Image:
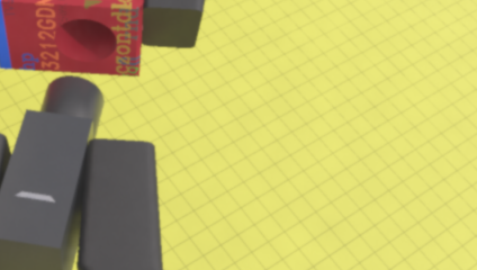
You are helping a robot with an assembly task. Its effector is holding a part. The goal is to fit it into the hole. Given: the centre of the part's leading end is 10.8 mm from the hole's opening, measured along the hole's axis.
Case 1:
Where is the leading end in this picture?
[75, 94]

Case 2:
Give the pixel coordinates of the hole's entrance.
[85, 41]

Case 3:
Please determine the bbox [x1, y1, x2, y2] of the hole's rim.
[54, 19, 116, 61]

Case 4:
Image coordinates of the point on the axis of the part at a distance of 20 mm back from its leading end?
[48, 193]

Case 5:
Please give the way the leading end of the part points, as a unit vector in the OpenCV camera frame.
[0.17, -0.79, 0.59]

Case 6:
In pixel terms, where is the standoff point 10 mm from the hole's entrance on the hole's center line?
[80, 86]

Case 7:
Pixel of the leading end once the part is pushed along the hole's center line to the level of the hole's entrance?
[81, 45]

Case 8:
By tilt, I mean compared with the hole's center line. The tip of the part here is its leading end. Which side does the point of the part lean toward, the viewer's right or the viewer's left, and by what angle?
The viewer's right, 6°

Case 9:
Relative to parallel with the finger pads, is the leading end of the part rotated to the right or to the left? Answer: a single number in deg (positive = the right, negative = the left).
6

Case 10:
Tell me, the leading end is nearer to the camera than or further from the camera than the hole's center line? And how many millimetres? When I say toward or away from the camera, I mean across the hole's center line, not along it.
1.3 mm further

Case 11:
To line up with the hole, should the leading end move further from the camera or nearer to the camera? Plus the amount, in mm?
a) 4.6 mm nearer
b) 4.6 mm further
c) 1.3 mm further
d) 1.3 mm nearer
d

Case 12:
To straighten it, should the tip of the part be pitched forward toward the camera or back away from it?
The tip should be pitched forward toward the camera.

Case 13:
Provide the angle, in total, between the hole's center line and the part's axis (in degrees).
7
